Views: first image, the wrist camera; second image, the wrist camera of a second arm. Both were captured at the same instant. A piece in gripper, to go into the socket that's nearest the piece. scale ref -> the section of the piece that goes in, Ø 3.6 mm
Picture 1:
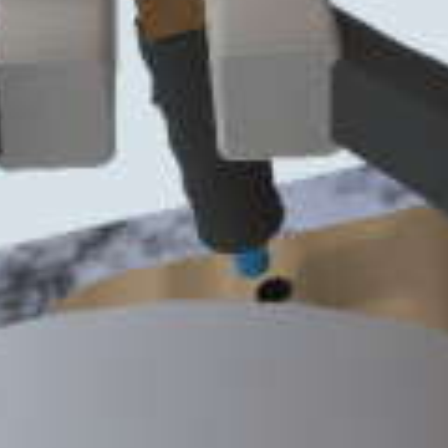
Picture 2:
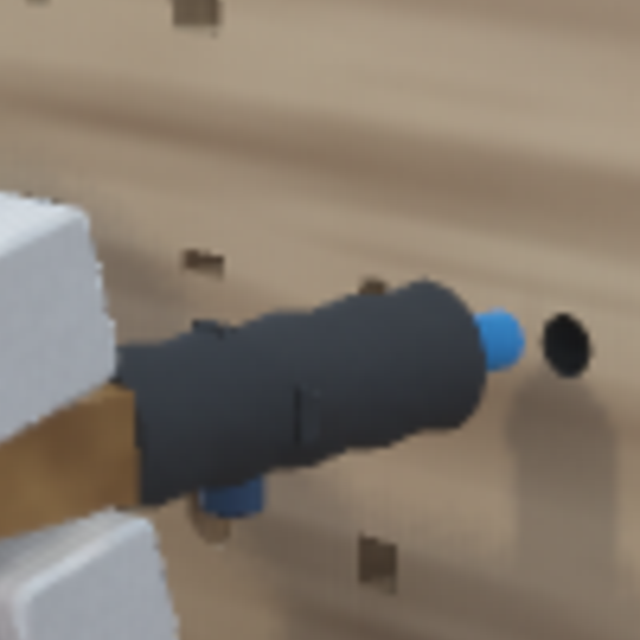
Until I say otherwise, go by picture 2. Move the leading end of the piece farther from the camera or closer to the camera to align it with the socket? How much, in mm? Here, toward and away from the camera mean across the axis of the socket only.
1 mm closer
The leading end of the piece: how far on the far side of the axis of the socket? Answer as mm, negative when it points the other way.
+1
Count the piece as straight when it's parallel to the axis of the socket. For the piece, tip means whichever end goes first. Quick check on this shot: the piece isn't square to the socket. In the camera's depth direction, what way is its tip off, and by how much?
Toward the camera, 1.8°
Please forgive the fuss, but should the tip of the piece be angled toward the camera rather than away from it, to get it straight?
No
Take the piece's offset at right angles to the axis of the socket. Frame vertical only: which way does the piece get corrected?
Toward the bottom
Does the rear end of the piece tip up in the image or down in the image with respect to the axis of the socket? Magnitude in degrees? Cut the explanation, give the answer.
1.0° up
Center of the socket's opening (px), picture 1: x=274, y=291
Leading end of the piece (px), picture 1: x=254, y=265
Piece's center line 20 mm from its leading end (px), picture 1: x=208, y=113
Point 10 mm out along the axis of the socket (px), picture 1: x=252, y=216
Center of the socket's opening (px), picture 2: x=566, y=346
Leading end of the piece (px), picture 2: x=503, y=339
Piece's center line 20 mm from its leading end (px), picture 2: x=261, y=396
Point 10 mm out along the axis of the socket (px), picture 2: x=457, y=375
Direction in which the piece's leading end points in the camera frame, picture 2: [0.72, -0.25, 0.65]
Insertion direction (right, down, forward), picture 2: [0.69, -0.26, 0.67]
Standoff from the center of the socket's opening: 5 mm
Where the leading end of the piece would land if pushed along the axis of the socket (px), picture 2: x=554, y=325
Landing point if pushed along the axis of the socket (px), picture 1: x=264, y=300
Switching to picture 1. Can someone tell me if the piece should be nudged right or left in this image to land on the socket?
It should be nudged right.
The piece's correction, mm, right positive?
1 mm
